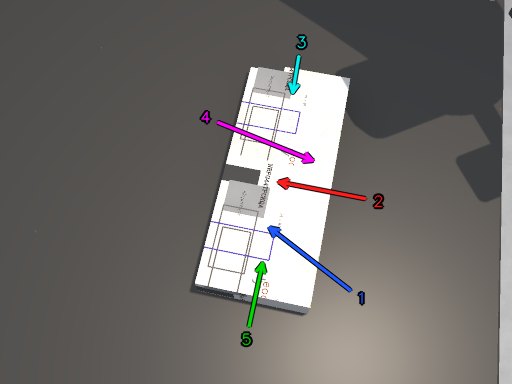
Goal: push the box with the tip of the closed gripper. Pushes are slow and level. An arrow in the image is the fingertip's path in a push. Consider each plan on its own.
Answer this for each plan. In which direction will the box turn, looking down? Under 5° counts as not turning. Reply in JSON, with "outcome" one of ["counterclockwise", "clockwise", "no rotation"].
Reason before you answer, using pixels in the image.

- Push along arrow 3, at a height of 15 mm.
Center of mass: (278, 178)
Path: (298, 56) to (292, 92)
The line of the push goes through the center of mass.
That leaves almost no lever to turn it.
Answer: {"outcome": "no rotation"}

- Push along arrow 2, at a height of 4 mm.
Center of mass: (278, 178)
Path: (364, 198) to (279, 182)
The line of the push goes through the center of mass.
That leaves almost no lever to turn it.
Answer: {"outcome": "no rotation"}
